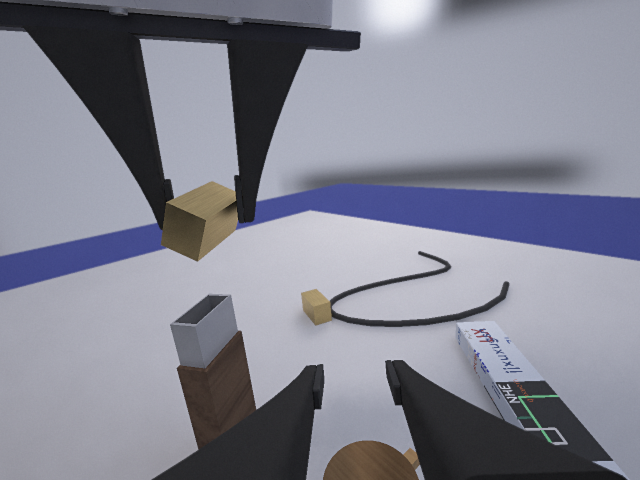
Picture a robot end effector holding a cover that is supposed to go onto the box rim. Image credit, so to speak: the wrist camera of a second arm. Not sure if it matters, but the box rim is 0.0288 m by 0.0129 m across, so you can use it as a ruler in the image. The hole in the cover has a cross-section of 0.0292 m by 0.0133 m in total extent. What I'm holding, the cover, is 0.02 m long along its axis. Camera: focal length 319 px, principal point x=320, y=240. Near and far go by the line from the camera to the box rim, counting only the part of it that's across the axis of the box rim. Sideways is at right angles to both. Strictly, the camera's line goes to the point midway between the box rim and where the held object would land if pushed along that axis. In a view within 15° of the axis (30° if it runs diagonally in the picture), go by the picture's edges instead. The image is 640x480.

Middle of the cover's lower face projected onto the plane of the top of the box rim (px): x=215, y=302

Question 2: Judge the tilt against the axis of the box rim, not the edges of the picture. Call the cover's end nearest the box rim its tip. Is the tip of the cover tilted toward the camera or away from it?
away

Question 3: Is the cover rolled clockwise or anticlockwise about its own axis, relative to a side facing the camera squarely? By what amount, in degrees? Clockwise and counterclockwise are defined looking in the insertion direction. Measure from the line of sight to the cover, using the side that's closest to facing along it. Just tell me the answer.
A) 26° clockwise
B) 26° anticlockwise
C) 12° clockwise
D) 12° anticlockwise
A

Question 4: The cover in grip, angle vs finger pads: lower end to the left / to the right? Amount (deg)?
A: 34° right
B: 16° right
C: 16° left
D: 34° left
C

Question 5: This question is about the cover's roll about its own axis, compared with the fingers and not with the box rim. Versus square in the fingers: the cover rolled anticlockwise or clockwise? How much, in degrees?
33° clockwise
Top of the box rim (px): x=202, y=308
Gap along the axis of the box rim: 32.7 mm
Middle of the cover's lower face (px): x=201, y=237
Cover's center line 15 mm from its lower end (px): x=207, y=208
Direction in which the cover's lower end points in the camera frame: [-0.34, 0.82, 0.47]
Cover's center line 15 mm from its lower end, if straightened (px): x=194, y=204

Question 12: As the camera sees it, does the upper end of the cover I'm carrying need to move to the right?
No

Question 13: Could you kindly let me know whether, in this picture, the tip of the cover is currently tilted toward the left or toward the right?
The tip is tilted toward the left.
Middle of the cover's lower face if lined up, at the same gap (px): x=187, y=241
